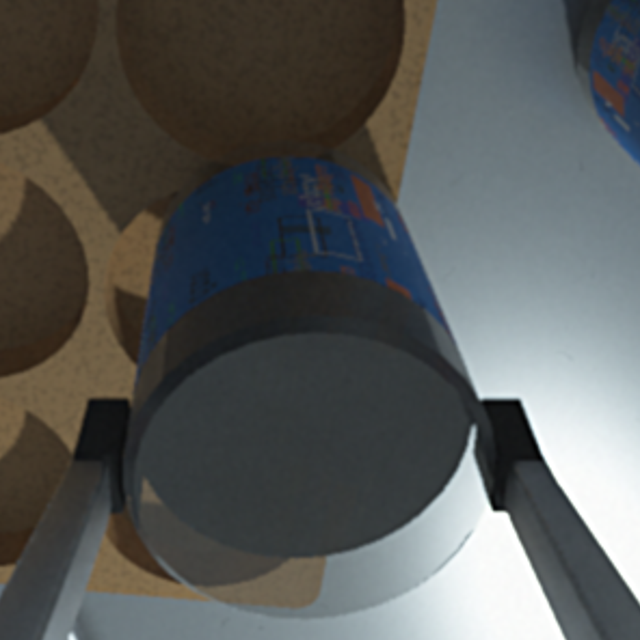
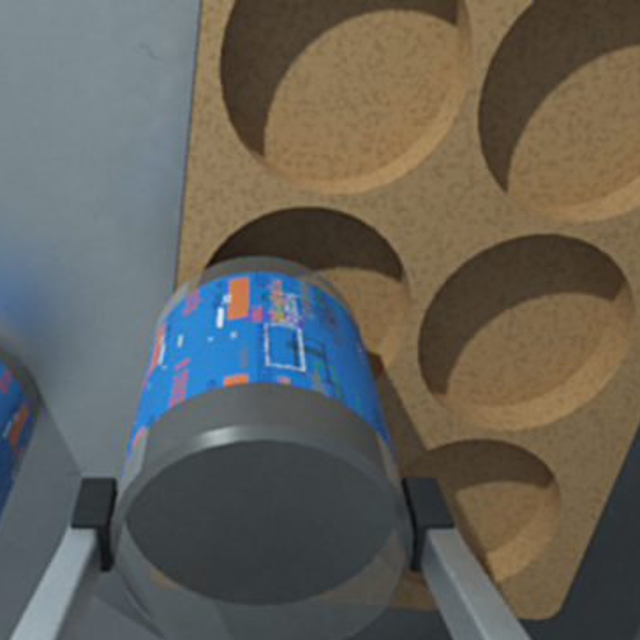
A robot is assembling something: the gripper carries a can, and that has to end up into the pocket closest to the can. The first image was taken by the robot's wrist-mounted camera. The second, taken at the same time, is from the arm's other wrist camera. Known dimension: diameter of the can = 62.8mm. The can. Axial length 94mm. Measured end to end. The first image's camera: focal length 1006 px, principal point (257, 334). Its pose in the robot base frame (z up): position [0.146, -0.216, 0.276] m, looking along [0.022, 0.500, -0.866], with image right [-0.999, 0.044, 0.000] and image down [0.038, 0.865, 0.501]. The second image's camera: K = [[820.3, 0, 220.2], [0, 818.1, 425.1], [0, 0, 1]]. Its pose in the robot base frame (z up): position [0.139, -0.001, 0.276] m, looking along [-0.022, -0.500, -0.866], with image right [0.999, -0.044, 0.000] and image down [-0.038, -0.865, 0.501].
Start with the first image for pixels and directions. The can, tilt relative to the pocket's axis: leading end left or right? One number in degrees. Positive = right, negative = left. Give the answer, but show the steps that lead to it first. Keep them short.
Leading end at (281, 259)
50 mm back along its center line: (294, 358)
If it were straight, that would be at (287, 365)
The difference has a component of 7.3 px right
At about 4.87 px/mm, that's 7.3 / 4.87 = 1.5 mm
Its rear end leans asin(1.5 / 50) = 2° that way, so its leading end points left
So: -2
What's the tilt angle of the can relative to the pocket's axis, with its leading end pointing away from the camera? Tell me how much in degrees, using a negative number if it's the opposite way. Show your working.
If it were straight, the can would be seen about 26° from end-on
It's seen about 24° from end-on
Its rear end leans 26 - 24 = 2° closer to the camera, so its leading end points farther from the camera
So: 2
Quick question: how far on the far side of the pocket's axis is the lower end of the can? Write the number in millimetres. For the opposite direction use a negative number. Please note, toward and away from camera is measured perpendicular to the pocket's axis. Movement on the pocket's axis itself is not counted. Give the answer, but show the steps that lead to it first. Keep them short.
The first image: leading end at (281, 259), pocket at (229, 299)
The second image: leading end at (256, 353), pocket at (301, 314)
Let g be the gap along the axis, d the offset away from the first image's camera, and s the offset to the right in the first image
s ≈ 13.1 mm
In the first image it looks -10.6 mm out along the axis: 0.47 g + 0.88 d - 0.05 s = -10.6
In the second image it looks 8.2 mm out along the axis: 0.39 g - 0.89 d - 0.23 s = 8.2
Solving: g = 1.3 mm, d = -12.0 mm
So: -12.0
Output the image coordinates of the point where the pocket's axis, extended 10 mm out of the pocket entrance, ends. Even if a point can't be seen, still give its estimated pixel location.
(228, 318)
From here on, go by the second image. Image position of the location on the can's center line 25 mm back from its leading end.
(257, 393)
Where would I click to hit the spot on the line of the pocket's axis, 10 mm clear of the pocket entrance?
(304, 327)
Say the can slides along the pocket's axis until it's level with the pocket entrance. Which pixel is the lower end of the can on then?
(256, 351)
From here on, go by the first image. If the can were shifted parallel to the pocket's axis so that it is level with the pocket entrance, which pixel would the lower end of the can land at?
(281, 257)
